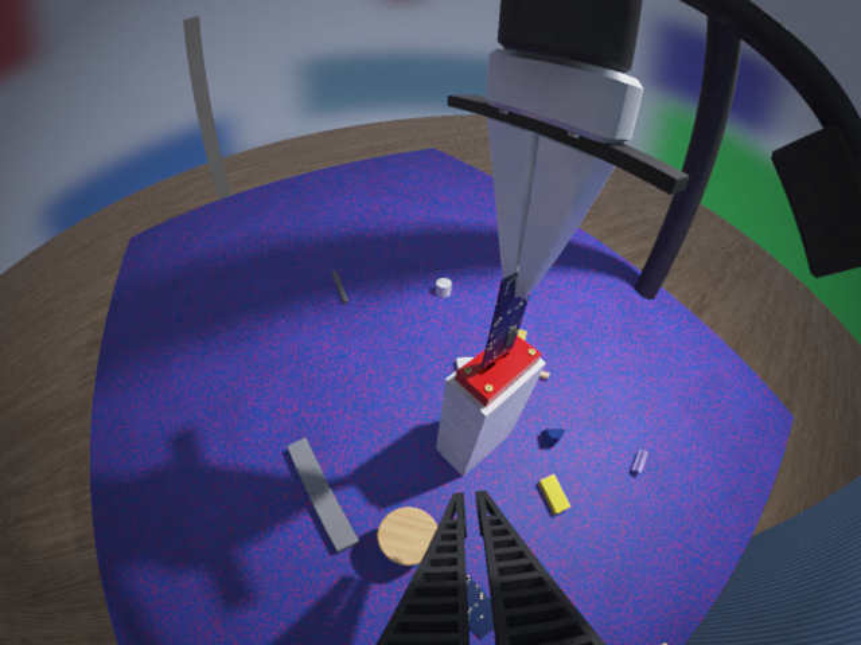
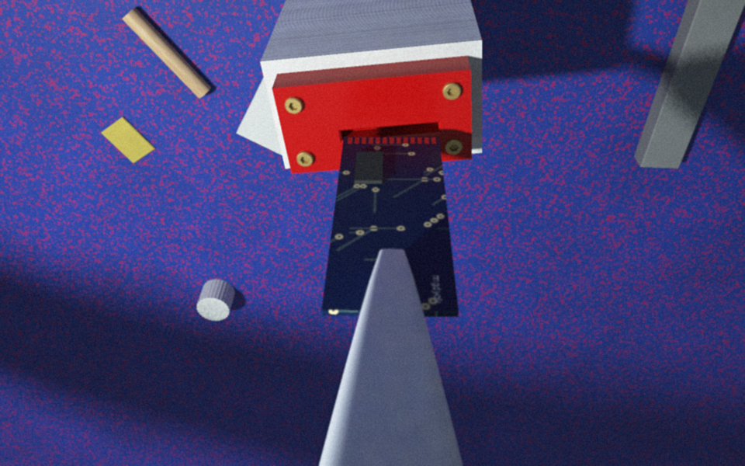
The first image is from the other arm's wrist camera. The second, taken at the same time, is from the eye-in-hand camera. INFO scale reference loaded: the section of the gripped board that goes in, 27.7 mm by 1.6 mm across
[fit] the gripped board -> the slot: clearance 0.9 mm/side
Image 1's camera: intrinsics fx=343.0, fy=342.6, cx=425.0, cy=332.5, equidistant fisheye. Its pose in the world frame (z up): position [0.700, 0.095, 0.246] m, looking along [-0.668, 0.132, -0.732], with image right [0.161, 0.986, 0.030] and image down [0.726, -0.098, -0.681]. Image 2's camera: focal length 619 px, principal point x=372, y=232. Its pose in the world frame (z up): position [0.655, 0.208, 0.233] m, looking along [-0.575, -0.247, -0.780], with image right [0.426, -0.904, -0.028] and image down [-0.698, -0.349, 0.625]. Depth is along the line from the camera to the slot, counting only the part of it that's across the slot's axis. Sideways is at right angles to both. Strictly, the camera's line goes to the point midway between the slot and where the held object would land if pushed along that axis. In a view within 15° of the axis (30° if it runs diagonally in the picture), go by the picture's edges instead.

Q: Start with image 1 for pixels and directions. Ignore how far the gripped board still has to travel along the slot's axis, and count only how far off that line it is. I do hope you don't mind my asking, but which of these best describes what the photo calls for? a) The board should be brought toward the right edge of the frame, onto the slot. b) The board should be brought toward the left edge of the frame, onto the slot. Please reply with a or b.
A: b
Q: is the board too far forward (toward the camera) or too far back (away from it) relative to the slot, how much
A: too far forward, 1.3 mm
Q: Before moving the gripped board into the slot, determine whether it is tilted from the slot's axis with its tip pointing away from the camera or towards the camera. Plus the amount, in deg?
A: 0°
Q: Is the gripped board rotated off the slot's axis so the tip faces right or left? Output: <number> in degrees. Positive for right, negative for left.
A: 0
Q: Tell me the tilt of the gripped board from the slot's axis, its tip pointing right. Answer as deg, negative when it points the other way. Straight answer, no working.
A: 0
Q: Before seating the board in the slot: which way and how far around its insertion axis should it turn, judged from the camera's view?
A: counterclockwise 5°
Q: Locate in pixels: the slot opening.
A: x=494, y=362
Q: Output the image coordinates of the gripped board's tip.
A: x=497, y=357
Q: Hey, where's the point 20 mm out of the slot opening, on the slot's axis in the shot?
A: x=499, y=342
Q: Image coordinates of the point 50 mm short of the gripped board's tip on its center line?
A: x=513, y=300
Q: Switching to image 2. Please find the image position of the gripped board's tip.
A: x=391, y=139
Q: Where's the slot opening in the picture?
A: x=389, y=132
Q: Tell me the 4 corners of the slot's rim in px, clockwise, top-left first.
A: x=340, y=131, x=438, y=123, x=439, y=133, x=342, y=141
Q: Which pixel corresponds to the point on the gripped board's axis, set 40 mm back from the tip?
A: x=390, y=223
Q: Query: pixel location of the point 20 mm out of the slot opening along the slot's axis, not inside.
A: x=389, y=168
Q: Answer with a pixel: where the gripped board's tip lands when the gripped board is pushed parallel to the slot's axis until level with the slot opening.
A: x=391, y=127
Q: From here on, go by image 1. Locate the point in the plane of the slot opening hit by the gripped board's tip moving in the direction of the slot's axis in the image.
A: x=495, y=364
